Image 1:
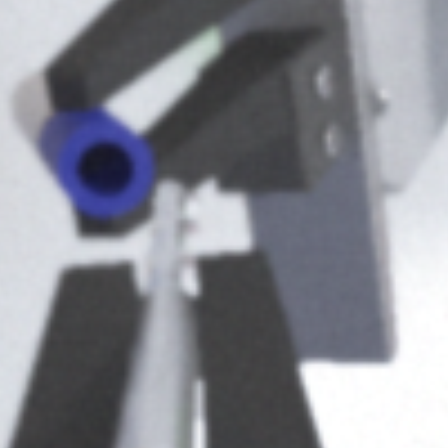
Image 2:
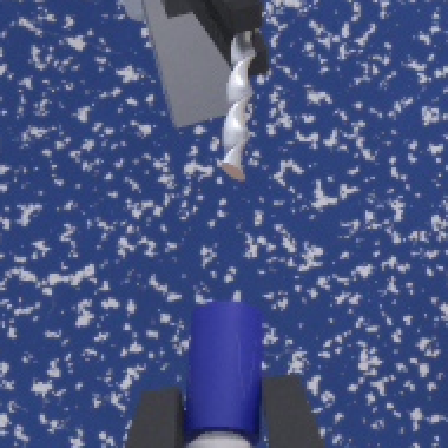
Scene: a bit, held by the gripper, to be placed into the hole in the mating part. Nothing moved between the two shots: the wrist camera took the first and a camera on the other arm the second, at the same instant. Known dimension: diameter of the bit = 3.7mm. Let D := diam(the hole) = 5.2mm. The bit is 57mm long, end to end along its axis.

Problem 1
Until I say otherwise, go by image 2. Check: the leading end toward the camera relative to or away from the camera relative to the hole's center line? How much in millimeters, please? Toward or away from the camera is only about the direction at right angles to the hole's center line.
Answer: Toward, 3.1 mm
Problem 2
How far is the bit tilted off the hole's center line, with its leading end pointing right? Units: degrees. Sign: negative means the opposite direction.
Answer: -1
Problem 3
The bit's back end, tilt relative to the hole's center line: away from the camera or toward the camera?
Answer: Away
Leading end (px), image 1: (179, 196)
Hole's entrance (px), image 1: (105, 169)
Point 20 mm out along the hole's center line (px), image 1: (144, 210)
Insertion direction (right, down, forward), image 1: [-0.34, -0.22, 0.92]
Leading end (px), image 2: (233, 171)
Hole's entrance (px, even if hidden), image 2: (227, 317)
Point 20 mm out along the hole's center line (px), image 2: (234, 179)
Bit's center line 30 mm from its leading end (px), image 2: (245, 35)
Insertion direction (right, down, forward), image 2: [-0.01, 0.93, -0.38]
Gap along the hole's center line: 18.8 mm
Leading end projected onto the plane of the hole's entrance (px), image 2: (226, 305)
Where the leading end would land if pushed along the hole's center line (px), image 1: (139, 160)
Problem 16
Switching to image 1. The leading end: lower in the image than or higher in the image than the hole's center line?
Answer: Higher
